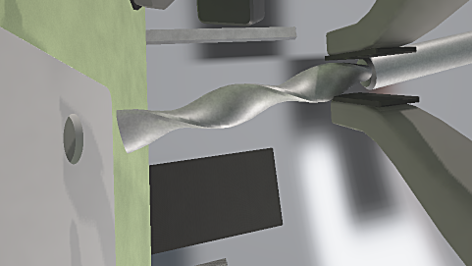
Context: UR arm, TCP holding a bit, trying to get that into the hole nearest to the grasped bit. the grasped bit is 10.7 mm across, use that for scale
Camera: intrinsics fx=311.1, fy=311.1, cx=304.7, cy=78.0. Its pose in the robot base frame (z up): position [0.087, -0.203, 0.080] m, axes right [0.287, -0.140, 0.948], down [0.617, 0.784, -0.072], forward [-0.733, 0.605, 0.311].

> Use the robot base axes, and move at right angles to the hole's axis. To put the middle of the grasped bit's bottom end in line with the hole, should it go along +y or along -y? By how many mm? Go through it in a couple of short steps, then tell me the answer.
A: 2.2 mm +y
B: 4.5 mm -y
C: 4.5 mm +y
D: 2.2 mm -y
Move toward the bottom of the picture ≈ 0.3 mm, along [0.72, 0.69, 0.00]
Move to the far side ≈ 5.9 mm, along [-0.69, 0.72, 0.00]
y: 0.3 × 0.69 + 5.9 × 0.72 = 4.5 mm
Answer: C

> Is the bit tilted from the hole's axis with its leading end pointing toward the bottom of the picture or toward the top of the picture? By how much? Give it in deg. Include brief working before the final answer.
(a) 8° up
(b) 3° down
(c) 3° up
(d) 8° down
Leading end at (122,132)
50 mm back along its center line: (318,84)
If it were straight, that would be at (321,110)
The difference has a component of 25.9 px toward the top of the picture
At about 3.54 px/mm, that's 25.9 / 3.54 = 7.3 mm
Its tail end leans asin(7.3 / 50) = 8° that way, so its leading end points toward the bottom of the picture
Answer: d

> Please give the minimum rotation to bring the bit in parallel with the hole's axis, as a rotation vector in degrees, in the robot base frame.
[-7, 5, 0]

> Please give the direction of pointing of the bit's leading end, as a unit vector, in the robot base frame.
[0.09, 0.11, -0.99]

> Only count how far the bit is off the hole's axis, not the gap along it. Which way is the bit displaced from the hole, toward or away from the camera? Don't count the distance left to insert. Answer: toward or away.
toward

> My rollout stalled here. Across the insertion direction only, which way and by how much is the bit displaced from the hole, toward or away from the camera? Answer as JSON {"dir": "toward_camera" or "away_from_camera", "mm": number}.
{"dir": "toward_camera", "mm": 5.9}

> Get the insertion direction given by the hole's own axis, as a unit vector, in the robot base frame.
[0.00, 0.00, -1.00]

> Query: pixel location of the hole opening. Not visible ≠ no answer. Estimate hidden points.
(74,138)

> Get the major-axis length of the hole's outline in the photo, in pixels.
51

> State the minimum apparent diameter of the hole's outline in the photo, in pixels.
20

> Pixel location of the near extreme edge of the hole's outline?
(63,139)

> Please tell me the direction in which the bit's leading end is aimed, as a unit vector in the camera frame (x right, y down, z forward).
[-0.93, 0.22, -0.31]

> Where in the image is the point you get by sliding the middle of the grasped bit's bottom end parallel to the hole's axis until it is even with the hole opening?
(63,138)

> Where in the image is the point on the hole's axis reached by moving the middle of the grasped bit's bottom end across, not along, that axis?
(128,132)
